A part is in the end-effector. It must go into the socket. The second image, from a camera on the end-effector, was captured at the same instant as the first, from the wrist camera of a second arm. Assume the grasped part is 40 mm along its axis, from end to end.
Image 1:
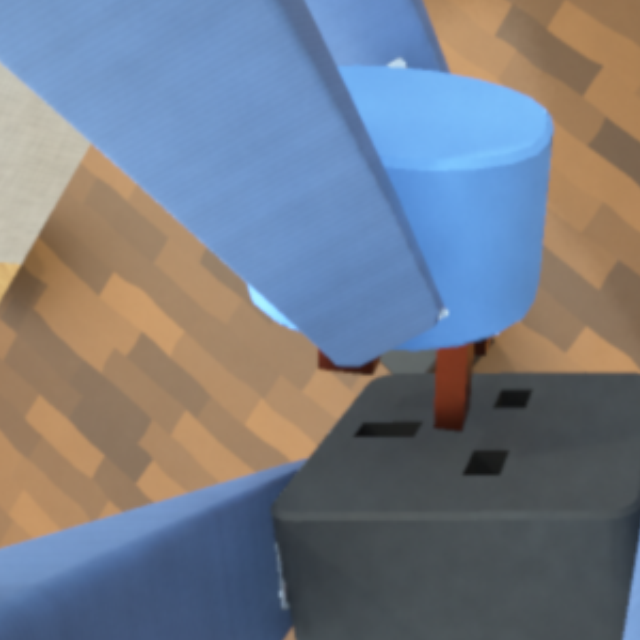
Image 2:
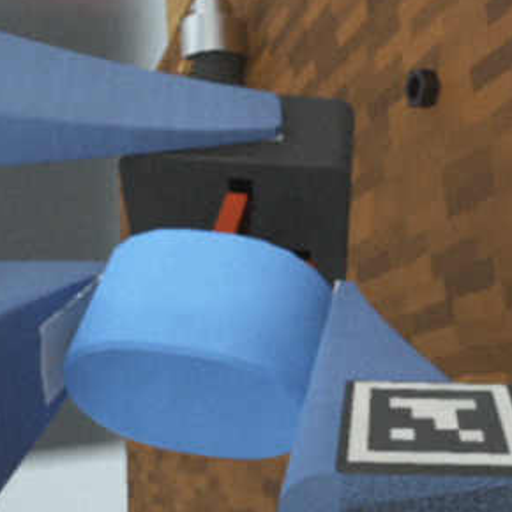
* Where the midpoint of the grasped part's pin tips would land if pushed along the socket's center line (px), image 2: (250, 205)
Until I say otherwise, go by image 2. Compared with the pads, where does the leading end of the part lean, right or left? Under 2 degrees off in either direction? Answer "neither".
Right
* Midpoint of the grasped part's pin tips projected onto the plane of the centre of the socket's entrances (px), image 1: (407, 423)
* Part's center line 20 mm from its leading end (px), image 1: (403, 250)
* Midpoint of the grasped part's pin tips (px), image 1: (400, 374)
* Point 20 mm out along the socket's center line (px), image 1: (423, 302)
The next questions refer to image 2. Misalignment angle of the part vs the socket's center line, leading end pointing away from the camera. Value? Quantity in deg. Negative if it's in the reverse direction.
-11
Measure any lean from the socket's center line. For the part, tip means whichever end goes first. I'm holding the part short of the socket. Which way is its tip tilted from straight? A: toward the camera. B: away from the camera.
A
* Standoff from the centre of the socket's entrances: 8.2 mm
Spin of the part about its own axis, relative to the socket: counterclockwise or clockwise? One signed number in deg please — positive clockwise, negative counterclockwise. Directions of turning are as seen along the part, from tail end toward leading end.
-3
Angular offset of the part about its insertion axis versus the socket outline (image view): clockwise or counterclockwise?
counterclockwise
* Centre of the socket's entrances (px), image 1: (437, 428)
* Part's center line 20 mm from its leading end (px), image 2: (218, 310)
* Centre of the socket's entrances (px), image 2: (242, 223)
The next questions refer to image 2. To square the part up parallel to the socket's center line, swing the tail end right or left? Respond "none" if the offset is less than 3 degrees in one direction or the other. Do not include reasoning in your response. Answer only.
Right
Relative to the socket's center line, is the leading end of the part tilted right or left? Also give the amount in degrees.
4 degrees right
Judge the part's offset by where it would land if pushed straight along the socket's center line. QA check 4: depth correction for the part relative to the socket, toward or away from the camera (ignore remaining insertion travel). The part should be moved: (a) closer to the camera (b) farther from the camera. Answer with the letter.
b
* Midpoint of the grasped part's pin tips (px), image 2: (244, 230)
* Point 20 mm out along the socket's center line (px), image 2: (227, 288)
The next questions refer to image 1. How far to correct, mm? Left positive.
-4.4 mm
